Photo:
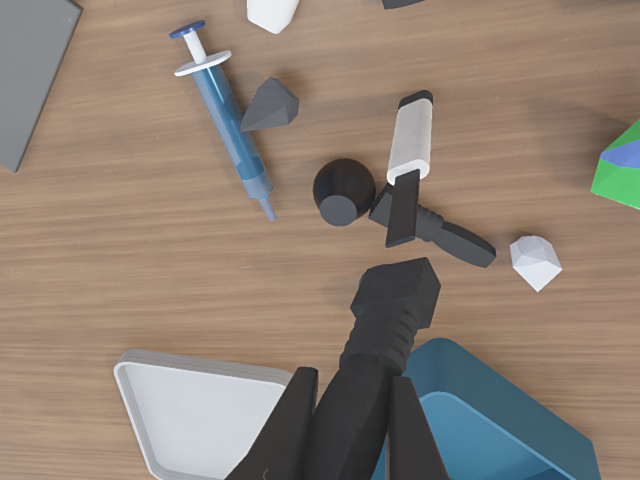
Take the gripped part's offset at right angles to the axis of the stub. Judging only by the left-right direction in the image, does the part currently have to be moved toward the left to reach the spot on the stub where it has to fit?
Yes
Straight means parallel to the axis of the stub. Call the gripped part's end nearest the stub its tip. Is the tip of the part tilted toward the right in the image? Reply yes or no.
yes
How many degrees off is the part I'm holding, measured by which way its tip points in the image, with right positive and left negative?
10°
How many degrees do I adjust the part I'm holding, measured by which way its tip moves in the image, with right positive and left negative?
-10°
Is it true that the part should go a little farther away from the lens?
No
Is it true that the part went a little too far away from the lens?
Yes
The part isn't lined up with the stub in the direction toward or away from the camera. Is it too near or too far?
Too far
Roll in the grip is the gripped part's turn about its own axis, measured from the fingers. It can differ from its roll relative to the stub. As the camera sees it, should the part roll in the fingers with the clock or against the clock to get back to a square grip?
with the clock
